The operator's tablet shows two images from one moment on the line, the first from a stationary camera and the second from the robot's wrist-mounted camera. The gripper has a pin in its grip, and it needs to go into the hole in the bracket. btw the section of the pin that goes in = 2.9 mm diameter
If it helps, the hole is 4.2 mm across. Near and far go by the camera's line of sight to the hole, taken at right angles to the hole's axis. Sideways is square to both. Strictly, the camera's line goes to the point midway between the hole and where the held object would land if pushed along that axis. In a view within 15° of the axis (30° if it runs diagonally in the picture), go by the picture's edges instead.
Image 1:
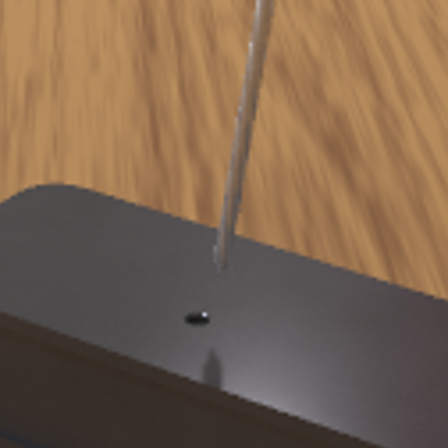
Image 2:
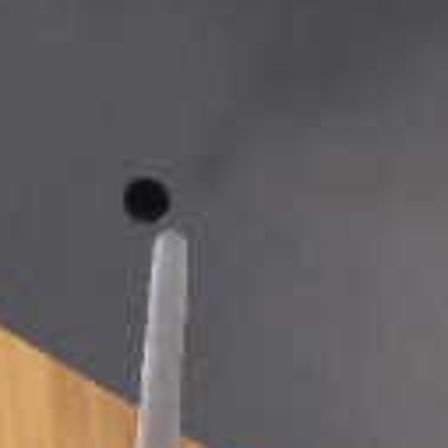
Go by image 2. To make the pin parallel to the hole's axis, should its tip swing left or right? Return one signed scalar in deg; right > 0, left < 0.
6
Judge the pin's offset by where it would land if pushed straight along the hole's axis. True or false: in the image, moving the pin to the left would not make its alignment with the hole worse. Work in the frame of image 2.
True
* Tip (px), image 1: (219, 277)
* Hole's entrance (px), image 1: (197, 318)
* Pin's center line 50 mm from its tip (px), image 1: (265, 4)
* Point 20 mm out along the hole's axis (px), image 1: (203, 214)
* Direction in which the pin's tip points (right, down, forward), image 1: [-0.13, 0.81, 0.56]
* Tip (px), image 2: (172, 230)
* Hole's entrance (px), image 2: (145, 202)
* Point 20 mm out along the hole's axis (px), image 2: (116, 263)
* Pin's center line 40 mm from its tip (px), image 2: (159, 414)
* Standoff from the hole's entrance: 8 mm
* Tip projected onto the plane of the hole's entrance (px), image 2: (182, 206)
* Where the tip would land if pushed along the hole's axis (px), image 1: (216, 320)
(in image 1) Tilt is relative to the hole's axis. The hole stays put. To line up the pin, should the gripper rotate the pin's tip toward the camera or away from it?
Rotate the tip 4° toward the camera.
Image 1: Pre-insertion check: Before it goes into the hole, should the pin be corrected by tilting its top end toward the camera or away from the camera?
Its top end should be tilted 4° away from the camera.
